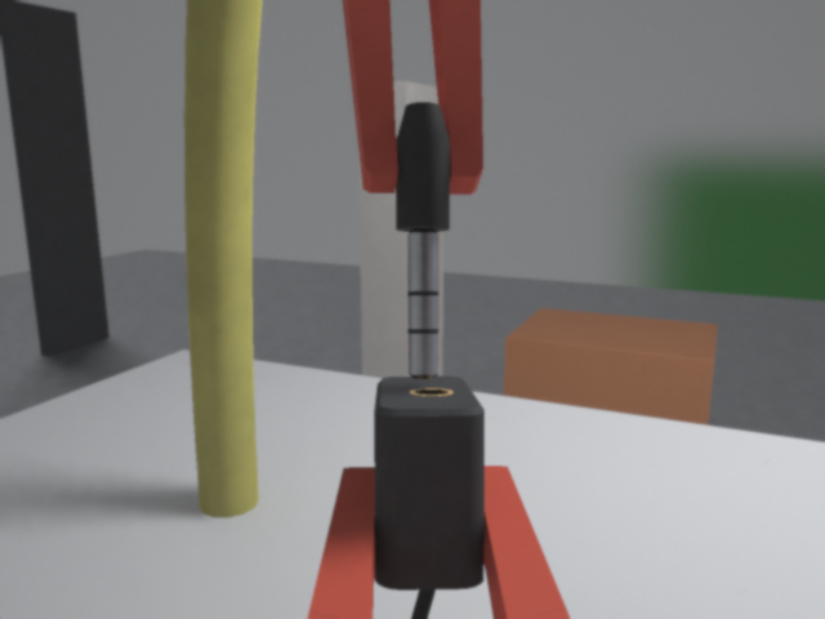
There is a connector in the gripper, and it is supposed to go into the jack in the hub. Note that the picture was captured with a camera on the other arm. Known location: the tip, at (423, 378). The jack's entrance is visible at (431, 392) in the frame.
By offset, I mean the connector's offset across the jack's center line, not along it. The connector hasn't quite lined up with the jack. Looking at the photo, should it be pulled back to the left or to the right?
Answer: It should be pulled back to the right.
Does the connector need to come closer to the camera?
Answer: Yes.
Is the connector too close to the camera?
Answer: No.
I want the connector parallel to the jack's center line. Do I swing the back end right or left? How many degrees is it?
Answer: 0°
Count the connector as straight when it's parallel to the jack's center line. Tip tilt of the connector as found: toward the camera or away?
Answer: As found, the tip is tilted 4° toward the camera.
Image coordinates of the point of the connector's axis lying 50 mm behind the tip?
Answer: (422, 130)
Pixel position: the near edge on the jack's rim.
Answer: (431, 395)
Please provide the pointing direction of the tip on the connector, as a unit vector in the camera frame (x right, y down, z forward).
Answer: [0.00, 1.00, 0.00]
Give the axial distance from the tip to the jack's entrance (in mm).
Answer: 2 mm
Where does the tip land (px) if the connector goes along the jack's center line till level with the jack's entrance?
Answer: (423, 388)
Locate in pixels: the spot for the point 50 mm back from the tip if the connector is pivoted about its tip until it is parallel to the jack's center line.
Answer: (423, 127)
